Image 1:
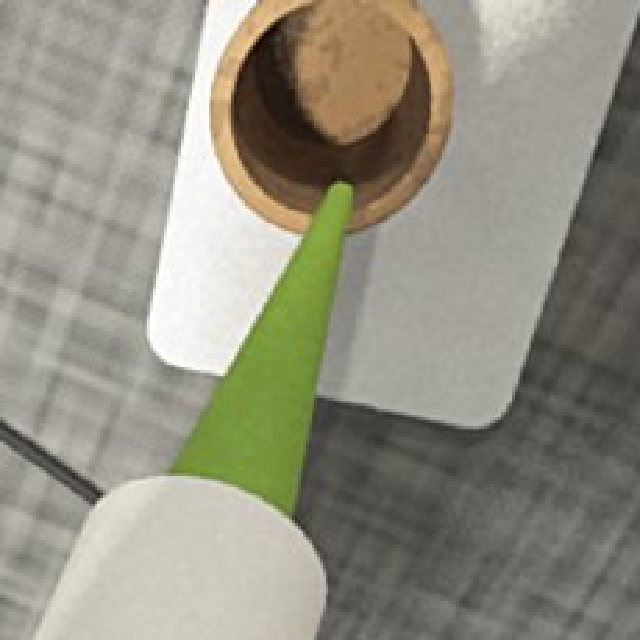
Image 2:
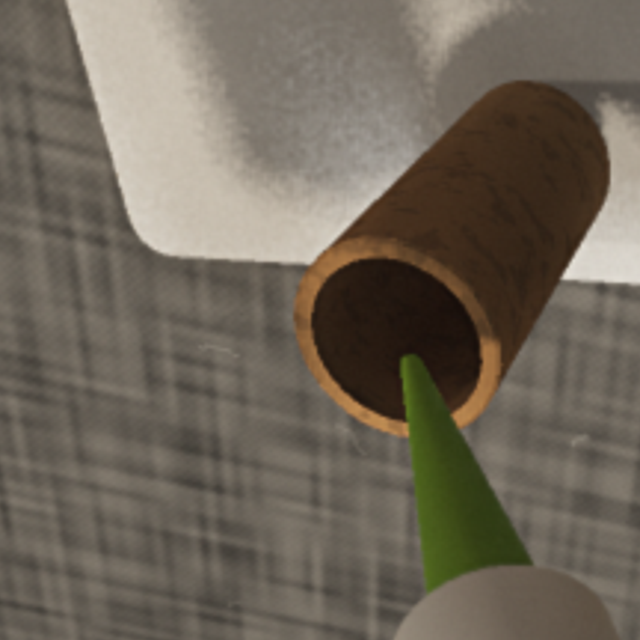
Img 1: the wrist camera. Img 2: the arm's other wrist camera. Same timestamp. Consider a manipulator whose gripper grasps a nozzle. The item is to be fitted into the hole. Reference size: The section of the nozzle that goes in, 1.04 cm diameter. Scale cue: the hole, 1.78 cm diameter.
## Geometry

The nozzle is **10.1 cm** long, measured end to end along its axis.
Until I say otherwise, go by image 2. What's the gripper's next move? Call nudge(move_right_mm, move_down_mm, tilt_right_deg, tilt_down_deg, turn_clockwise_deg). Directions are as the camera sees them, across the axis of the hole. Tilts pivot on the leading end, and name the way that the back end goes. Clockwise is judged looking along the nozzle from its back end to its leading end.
nudge(-5.0, 2.1, -24, -7, 0)
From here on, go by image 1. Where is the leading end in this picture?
(341, 194)
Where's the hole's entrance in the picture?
(329, 111)
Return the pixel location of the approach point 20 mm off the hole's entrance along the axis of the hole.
(328, 144)
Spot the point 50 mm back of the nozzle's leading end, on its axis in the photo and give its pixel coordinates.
(182, 623)
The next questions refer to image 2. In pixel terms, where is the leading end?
(411, 364)
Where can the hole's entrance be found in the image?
(397, 343)
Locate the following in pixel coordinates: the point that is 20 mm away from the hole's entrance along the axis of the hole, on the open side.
(333, 427)
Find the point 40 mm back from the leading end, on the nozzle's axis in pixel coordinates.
(492, 613)
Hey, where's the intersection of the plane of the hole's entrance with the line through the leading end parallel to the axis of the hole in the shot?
(440, 324)
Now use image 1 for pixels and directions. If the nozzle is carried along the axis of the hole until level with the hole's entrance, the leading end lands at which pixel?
(341, 174)
